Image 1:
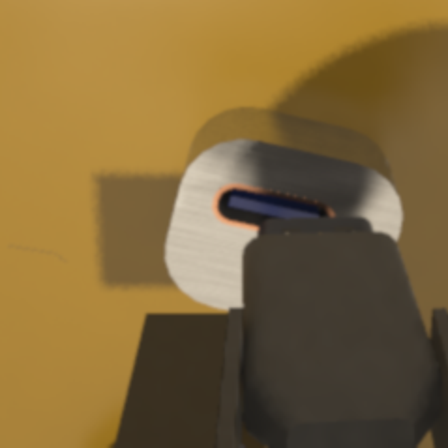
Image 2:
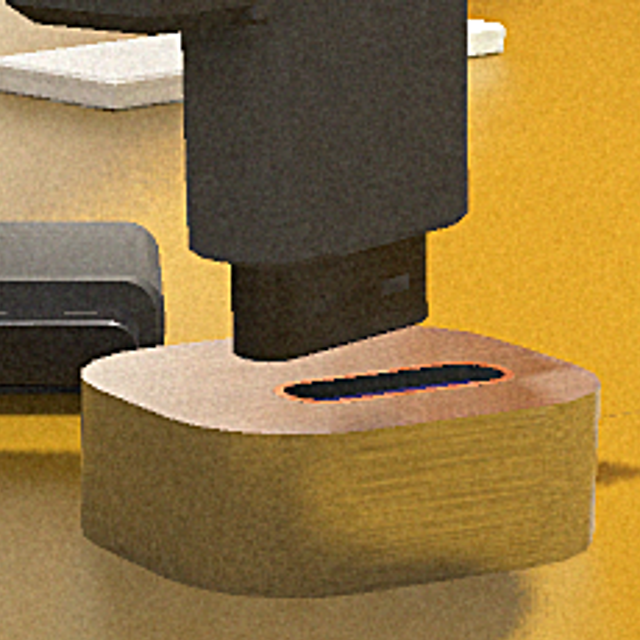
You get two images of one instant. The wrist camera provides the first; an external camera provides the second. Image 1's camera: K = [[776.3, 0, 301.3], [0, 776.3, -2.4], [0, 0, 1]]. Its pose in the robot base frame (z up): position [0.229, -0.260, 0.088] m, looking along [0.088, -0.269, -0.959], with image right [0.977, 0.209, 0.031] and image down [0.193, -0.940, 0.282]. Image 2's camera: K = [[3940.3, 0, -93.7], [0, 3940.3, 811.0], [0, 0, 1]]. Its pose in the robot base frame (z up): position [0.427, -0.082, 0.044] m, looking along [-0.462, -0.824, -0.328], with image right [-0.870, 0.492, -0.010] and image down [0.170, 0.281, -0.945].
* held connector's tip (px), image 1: [315, 232]
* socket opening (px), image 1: [274, 213]
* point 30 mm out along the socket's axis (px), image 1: [273, 338]
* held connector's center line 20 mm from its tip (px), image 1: [329, 316]
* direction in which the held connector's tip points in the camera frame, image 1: [-0.08, -0.29, 0.95]
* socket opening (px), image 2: [394, 382]
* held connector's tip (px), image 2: [331, 336]
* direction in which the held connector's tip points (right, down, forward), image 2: [0.06, 0.93, 0.35]
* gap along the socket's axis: 4.6 mm
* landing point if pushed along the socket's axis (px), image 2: [329, 394]
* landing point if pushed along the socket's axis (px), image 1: [313, 216]

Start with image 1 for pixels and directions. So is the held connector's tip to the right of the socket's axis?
yes

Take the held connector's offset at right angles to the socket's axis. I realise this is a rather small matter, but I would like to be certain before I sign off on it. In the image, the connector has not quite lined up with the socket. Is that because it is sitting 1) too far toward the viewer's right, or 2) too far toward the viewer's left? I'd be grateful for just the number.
1

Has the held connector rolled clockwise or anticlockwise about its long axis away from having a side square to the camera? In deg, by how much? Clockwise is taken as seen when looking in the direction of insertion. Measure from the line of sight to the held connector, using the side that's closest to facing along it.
9.9° clockwise

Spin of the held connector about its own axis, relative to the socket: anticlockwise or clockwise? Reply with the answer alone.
anticlockwise

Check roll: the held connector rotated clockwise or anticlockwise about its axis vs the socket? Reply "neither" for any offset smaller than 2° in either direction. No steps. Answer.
anticlockwise

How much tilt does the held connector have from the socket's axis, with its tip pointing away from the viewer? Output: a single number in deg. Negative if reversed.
-0.7

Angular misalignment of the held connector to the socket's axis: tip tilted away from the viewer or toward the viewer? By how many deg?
0.7° toward

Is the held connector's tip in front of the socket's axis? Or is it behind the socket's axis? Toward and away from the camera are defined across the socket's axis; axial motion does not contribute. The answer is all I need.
behind

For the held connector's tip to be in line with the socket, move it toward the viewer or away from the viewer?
toward

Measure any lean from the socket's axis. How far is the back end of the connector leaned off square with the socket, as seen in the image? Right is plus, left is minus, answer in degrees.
2.9°

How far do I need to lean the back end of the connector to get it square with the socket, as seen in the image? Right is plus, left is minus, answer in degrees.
-2.9°

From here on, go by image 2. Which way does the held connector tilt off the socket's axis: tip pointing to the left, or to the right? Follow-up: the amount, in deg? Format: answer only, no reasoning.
2.5° right
